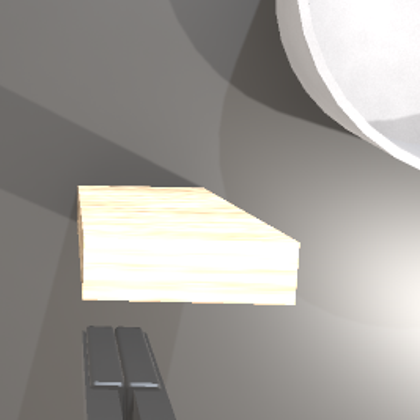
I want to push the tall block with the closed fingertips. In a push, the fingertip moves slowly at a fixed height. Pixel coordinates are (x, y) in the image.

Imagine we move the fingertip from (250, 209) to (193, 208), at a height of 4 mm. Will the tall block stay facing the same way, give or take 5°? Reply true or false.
true
